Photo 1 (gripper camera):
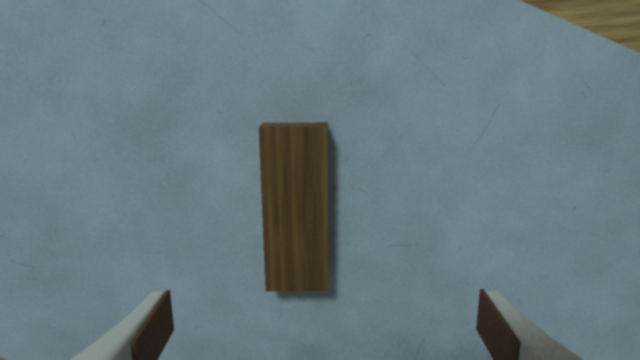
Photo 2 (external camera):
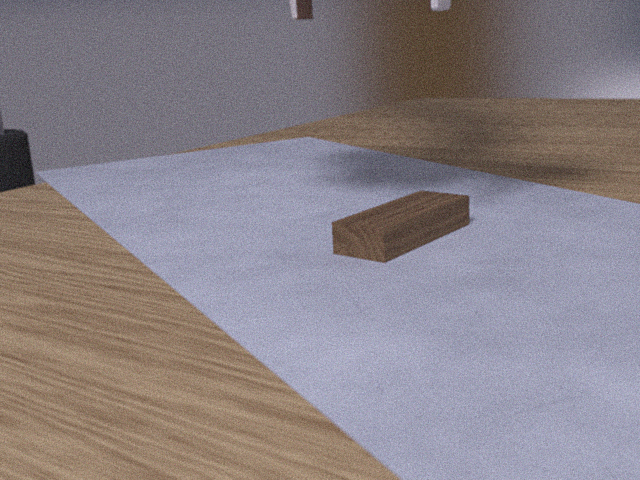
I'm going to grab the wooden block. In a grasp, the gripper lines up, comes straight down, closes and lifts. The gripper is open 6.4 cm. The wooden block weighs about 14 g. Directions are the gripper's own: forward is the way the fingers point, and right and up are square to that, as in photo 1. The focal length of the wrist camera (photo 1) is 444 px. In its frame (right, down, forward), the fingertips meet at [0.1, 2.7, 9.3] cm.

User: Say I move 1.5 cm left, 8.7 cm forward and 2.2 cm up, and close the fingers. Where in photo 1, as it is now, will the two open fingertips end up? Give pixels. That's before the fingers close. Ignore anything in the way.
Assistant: [203, 136] and [368, 135]

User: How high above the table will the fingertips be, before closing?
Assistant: 0.6 cm

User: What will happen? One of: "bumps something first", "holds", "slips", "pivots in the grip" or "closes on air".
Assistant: holds
